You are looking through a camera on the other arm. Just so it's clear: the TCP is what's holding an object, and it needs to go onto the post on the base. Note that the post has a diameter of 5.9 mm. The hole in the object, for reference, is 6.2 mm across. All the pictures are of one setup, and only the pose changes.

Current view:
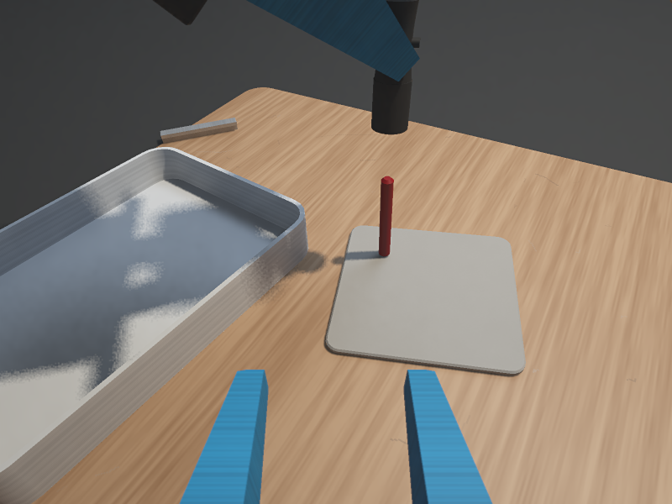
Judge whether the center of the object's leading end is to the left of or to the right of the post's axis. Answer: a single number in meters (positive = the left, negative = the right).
0.000
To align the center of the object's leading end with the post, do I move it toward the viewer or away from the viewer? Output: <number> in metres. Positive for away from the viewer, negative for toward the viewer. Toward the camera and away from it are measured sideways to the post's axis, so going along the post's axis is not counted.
0.000
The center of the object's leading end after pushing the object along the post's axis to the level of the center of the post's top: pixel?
(387, 178)

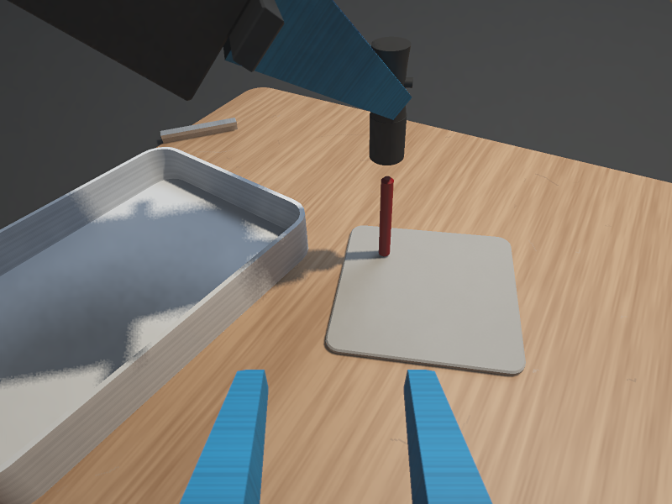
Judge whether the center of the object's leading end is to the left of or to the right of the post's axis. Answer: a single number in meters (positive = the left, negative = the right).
0.001
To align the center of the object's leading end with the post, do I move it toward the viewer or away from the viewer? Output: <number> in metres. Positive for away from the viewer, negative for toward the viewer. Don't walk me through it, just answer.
-0.001
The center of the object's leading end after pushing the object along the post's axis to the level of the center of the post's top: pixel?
(385, 176)

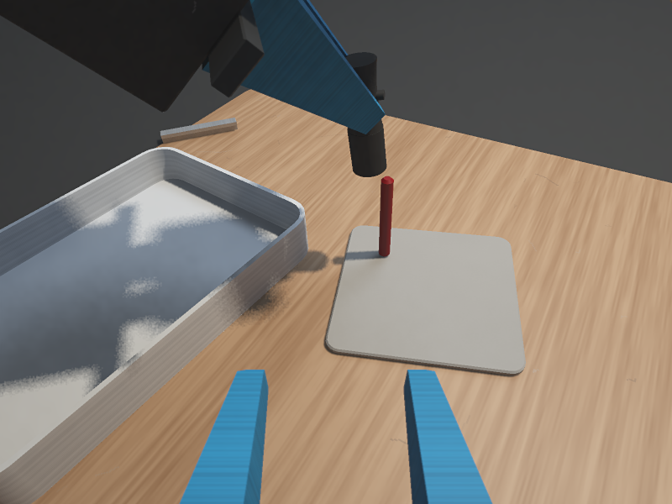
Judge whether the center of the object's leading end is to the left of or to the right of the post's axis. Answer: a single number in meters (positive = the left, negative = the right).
0.008
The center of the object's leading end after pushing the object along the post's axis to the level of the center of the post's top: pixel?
(369, 178)

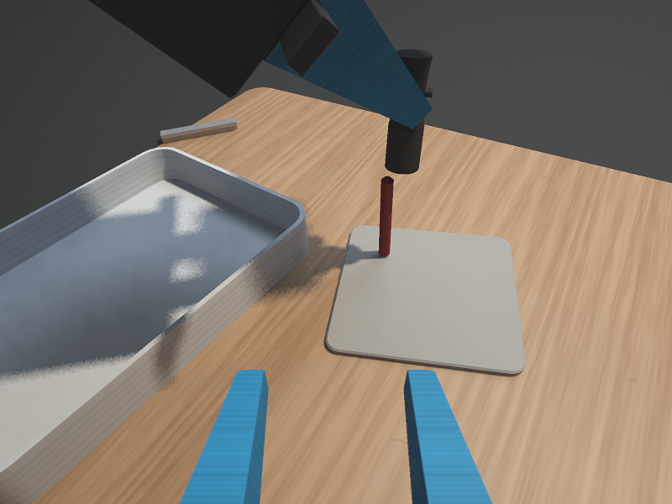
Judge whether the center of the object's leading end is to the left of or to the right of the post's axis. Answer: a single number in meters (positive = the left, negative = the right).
-0.006
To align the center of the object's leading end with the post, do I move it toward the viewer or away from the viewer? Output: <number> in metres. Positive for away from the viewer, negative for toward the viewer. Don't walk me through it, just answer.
-0.002
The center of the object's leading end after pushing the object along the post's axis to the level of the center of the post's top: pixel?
(401, 175)

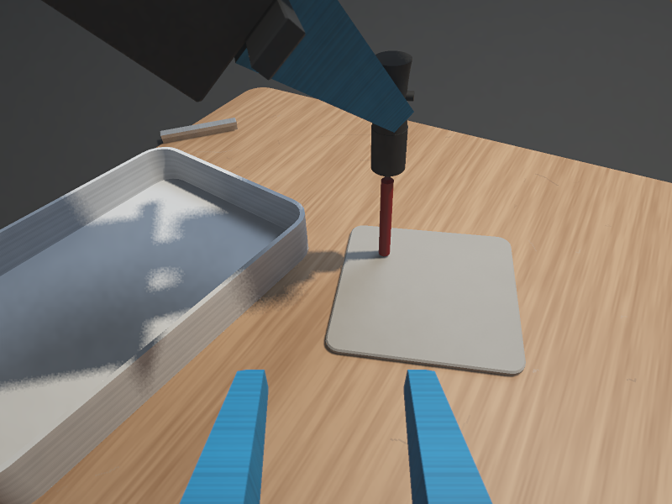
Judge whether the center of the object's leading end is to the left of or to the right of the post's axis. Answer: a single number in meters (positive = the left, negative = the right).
0.000
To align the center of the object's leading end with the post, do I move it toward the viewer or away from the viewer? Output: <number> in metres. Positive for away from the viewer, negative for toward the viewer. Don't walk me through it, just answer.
0.000
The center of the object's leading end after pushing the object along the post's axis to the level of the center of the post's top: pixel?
(387, 178)

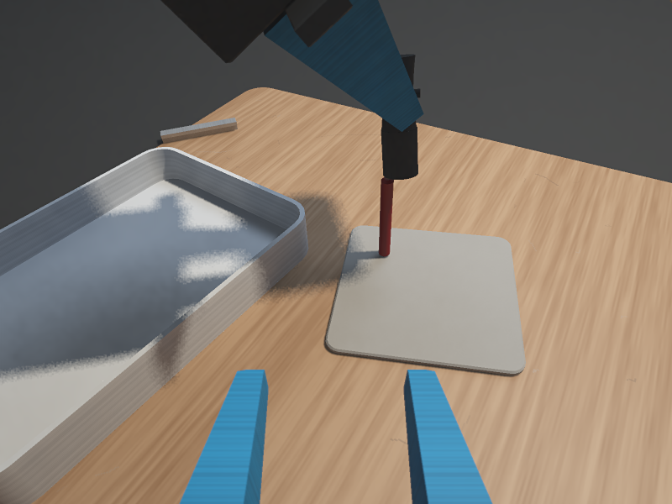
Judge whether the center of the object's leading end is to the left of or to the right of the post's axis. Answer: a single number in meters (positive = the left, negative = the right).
-0.006
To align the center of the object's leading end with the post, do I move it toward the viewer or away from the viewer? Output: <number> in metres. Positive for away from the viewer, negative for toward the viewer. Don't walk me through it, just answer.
0.004
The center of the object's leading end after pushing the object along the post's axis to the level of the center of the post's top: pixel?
(400, 183)

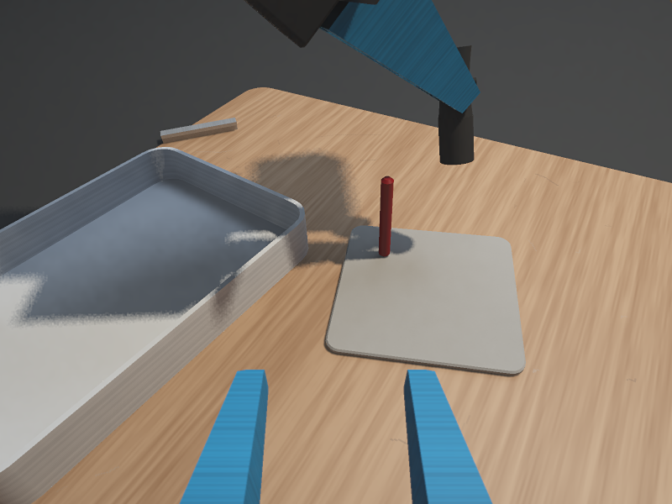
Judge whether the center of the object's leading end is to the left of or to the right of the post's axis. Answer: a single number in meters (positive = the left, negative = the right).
-0.030
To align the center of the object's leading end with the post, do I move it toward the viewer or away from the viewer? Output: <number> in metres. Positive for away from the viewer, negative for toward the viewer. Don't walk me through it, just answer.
-0.014
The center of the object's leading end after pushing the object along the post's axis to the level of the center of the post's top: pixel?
(456, 166)
